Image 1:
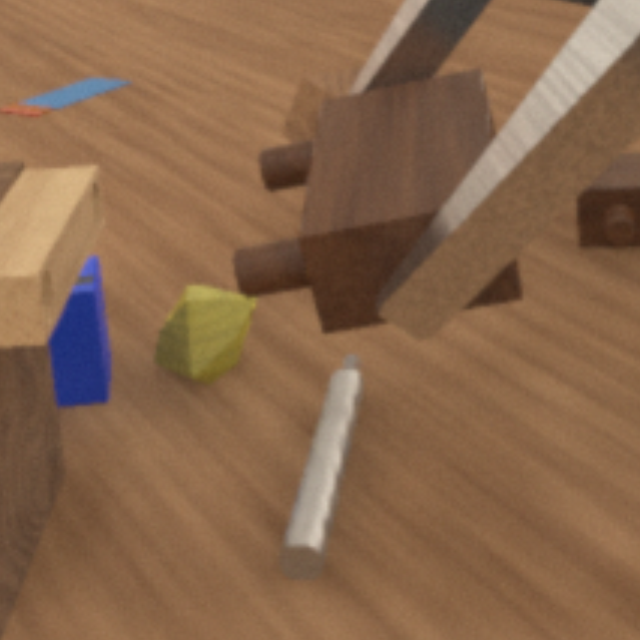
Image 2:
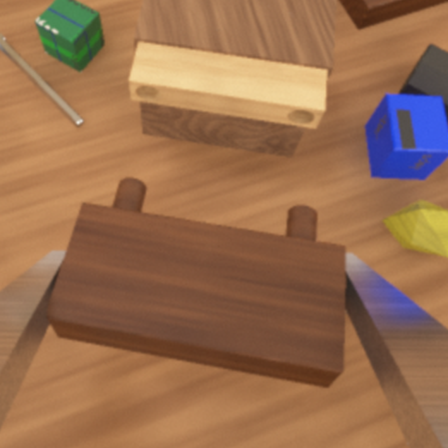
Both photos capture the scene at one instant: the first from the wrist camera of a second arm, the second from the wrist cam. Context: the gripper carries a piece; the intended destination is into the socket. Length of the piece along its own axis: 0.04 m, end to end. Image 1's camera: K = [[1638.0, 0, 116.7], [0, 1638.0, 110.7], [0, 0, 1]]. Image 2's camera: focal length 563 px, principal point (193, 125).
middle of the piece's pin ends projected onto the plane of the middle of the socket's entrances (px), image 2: (230, 101)
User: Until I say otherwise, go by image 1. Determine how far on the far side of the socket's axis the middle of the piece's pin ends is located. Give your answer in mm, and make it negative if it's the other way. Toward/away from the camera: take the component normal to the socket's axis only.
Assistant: +0.8
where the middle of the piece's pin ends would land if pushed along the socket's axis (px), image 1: (74, 229)
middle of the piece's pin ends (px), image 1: (252, 218)
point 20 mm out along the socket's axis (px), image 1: (194, 239)
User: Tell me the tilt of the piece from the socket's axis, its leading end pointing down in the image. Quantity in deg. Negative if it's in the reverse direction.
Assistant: +7
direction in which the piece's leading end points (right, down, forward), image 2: [0.17, -0.79, 0.59]
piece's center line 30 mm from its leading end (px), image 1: (436, 183)
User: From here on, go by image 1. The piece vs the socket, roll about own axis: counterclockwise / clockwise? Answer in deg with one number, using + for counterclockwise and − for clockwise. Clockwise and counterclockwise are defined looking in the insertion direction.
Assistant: +3
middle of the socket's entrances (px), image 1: (74, 246)
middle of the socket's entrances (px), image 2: (224, 105)
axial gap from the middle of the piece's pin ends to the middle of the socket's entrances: 29.5 mm
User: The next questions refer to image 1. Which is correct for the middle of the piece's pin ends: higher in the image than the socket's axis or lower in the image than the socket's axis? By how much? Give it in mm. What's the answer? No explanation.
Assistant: higher, 2.8 mm
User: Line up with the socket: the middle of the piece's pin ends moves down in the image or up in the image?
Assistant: down
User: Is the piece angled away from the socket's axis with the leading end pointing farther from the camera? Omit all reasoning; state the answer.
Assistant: yes
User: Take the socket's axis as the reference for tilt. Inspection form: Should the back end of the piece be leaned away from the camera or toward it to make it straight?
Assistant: The back end should be leaned 4° away from the camera.
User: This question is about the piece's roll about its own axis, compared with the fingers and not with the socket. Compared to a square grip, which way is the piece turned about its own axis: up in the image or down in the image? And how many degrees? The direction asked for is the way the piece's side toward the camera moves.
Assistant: up, 1°
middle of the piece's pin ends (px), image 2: (216, 197)
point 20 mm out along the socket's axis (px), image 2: (215, 167)
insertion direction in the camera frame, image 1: [-0.98, 0.07, 0.18]
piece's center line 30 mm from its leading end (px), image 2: (197, 309)
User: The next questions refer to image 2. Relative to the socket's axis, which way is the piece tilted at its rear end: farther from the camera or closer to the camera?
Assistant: closer
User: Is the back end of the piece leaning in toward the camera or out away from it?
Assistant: toward
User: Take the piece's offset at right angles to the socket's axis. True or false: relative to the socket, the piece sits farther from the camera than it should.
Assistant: False
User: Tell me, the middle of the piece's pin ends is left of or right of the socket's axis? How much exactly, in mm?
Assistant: right, 1.7 mm
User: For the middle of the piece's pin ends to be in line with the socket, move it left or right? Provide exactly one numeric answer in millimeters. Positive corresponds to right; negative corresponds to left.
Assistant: -1.7
